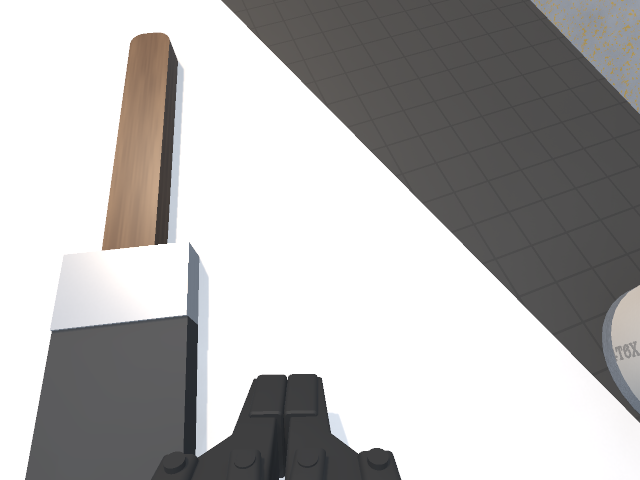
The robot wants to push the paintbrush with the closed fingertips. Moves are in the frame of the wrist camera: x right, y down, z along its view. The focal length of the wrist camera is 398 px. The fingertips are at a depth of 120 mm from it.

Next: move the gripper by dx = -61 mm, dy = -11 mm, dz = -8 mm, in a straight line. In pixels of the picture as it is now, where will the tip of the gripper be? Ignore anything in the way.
(71, 375)

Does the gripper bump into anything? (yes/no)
yes

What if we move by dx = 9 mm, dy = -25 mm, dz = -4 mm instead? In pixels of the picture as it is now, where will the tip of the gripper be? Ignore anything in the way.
(318, 323)

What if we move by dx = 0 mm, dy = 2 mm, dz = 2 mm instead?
(289, 409)

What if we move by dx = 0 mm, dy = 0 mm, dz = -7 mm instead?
(286, 414)
